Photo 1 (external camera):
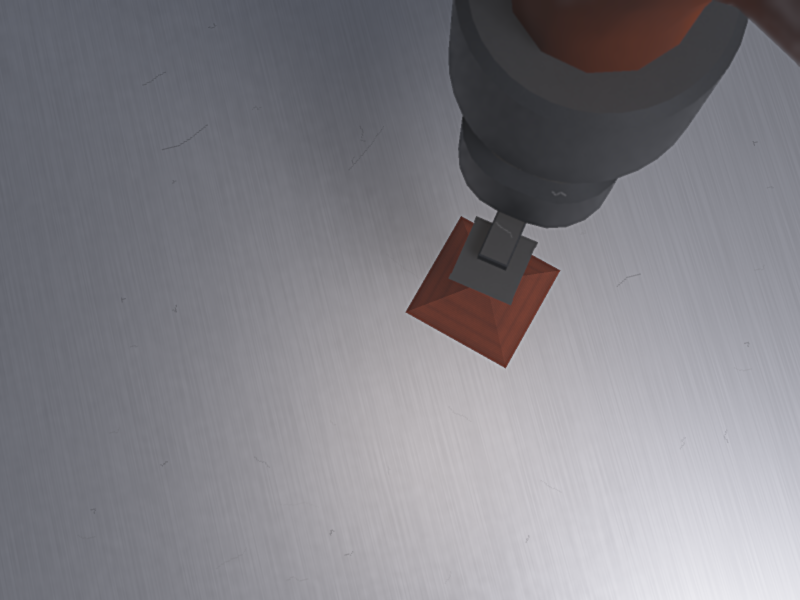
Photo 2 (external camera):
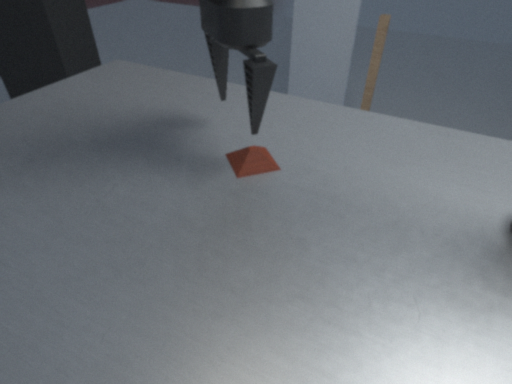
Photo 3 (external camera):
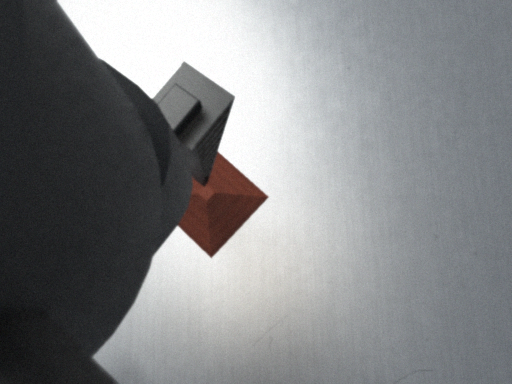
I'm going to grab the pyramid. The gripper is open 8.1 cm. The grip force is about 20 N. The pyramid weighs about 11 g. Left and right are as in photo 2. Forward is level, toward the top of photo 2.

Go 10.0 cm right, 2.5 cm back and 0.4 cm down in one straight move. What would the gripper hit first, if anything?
Nothing
